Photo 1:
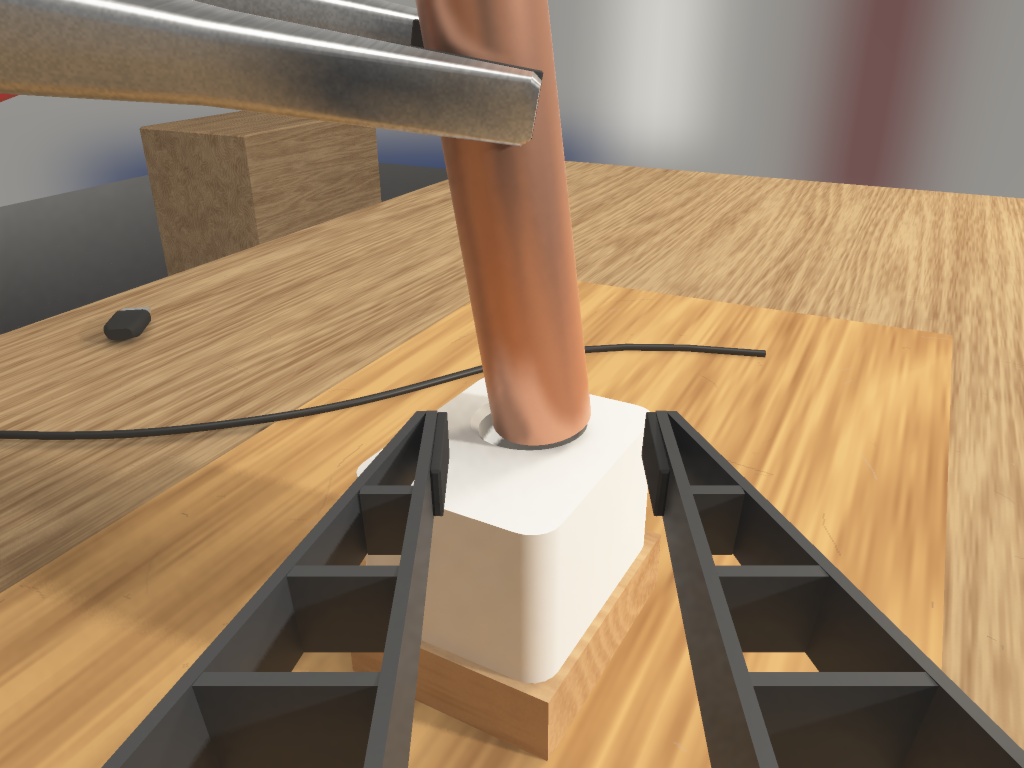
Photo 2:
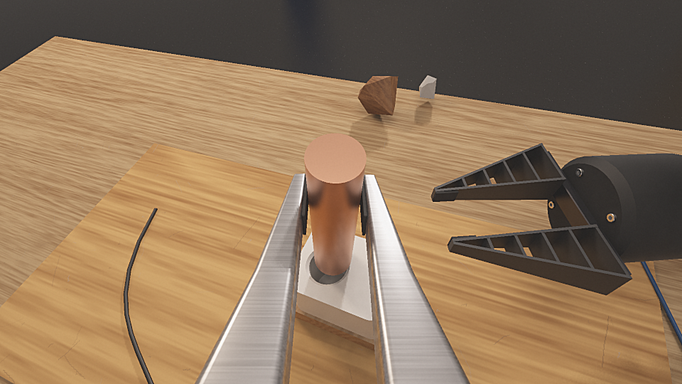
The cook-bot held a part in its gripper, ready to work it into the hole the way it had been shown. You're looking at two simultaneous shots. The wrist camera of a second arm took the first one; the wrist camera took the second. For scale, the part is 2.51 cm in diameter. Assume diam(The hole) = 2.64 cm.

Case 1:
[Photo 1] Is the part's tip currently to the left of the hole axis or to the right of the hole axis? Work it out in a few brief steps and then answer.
Lower end at (541, 415), hole at (529, 420)
Gap along the axis ≈ 3.8 mm
Pushed straight in, it lands at (541, 429)
Its miss has a component of 12.6 px to the right
Scale that way ≈ 3.89 px/mm
Offset = 12.6 / 3.89 = 3.2 mm
=> right

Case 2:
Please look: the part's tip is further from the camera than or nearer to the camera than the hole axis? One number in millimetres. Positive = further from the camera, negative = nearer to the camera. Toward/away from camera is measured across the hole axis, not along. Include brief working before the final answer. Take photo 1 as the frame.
Photo 1: lower end at (541, 415), hole at (529, 420)
Photo 2: lower end at (333, 257), hole at (327, 264)
Let g be the gap along the axis, d the offset away from photo 1's camera, and s the offset to the right in photo 1
s ≈ 3.2 mm
In photo 1 it looks 1.3 mm out along the axis: 0.88 g + 0.47 d = 1.3
In photo 2 it looks 4.9 mm across the axis (right is positive): -0.98 d + 0.19 s = 4.9
Solving: g = 3.8 mm, d = -4.4 mm
=> -4.4

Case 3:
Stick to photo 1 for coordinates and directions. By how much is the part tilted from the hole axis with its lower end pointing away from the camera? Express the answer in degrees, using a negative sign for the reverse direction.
6
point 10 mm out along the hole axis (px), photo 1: (529, 386)
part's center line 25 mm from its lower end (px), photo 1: (529, 329)
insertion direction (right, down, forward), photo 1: [0.01, 0.91, 0.42]
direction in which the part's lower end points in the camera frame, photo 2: [-0.03, 0.52, 0.86]
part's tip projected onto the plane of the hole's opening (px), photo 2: (333, 259)
